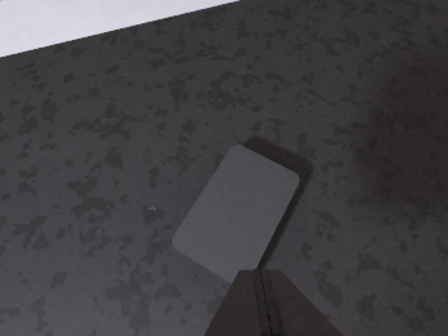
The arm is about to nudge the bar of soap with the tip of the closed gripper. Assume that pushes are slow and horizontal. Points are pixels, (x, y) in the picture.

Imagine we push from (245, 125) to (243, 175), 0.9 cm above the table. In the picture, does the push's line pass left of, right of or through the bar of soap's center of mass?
Through it

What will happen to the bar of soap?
It slides along with almost no turn.
